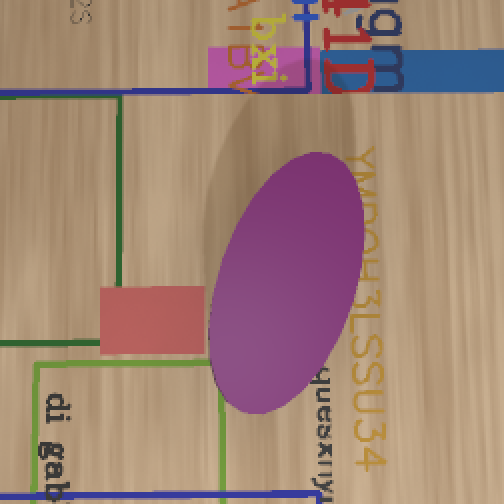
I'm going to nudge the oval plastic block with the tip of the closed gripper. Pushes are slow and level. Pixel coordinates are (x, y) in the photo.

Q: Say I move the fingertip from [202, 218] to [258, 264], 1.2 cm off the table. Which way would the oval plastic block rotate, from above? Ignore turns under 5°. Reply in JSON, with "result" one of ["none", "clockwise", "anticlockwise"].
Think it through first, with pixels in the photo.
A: In the photo, it goes mostly right.
The center of mass is at [284, 283].
The push's line passes through the center of mass.
Pushing right, through the center of mass, slides it with almost no turn.
Answer: {"result": "none"}
